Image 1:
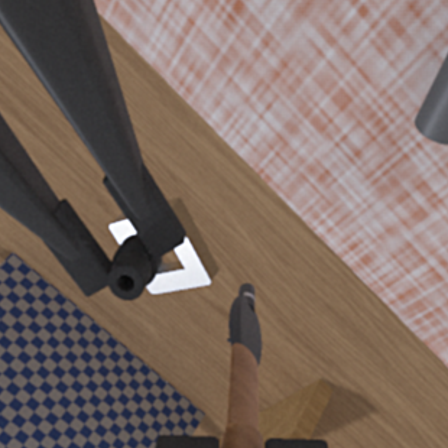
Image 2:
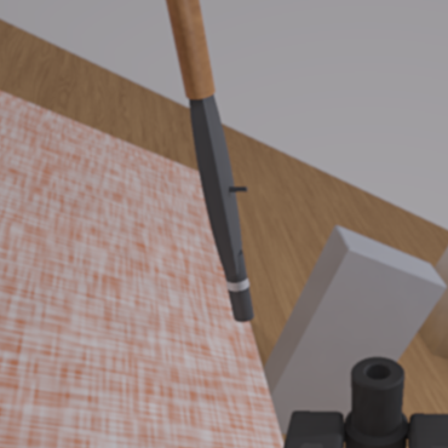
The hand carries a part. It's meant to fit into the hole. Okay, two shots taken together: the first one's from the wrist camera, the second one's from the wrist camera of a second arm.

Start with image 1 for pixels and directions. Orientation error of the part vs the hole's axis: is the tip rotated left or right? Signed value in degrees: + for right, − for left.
-1
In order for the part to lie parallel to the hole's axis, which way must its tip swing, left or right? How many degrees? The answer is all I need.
right, 1°
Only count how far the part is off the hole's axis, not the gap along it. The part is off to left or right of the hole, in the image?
Right
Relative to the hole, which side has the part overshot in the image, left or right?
Right
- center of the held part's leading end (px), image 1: (246, 290)
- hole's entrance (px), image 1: (125, 283)
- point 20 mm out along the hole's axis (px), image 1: (110, 313)
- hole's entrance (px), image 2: (377, 371)
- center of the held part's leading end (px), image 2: (243, 317)
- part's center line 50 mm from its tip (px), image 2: (186, 18)
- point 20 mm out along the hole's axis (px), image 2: (380, 271)
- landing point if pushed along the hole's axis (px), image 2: (244, 320)
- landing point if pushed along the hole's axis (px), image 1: (247, 289)
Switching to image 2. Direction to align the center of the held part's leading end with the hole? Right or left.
right
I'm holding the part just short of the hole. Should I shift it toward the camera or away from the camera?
I should shift it toward the camera.
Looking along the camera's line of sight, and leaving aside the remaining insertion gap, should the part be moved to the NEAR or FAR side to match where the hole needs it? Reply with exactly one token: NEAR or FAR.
NEAR
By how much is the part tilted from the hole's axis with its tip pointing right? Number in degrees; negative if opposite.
1
